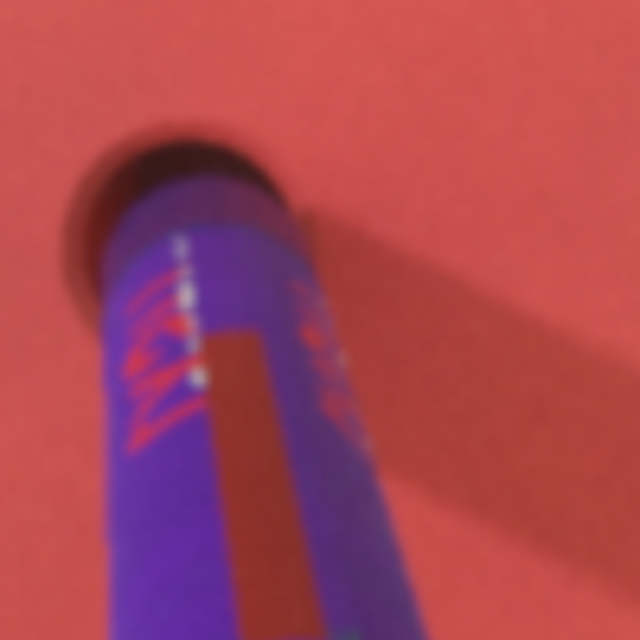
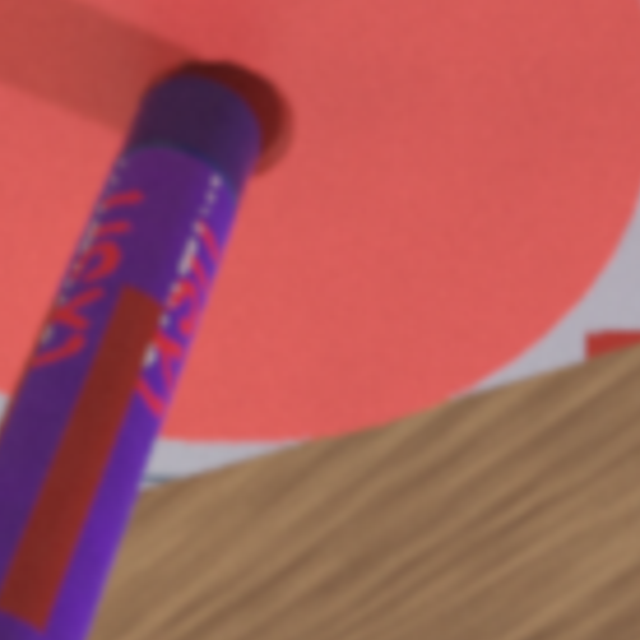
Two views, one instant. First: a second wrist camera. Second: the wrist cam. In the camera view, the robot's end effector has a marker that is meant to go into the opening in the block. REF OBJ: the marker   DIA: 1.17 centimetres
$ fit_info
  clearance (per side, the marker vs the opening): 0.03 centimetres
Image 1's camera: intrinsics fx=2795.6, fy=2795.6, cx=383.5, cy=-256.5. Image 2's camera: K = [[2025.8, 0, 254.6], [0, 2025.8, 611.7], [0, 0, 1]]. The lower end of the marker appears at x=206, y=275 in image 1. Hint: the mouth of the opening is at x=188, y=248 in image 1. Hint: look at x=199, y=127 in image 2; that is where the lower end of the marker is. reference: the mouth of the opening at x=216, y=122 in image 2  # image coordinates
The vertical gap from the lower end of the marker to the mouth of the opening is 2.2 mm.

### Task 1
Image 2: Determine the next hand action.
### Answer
Swing the marker's tail end 8° right and 5° away from the camera, pivoting on its leading end. Move the marker 1 mm right and 1 mm away from the camera. Then push it straight in.
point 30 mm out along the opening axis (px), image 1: x=136, y=344
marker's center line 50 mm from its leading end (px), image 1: x=263, y=622
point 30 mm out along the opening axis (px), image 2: x=181, y=358
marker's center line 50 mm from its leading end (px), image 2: x=50, y=501
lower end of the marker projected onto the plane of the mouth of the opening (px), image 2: x=202, y=111
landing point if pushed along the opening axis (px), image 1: x=209, y=269
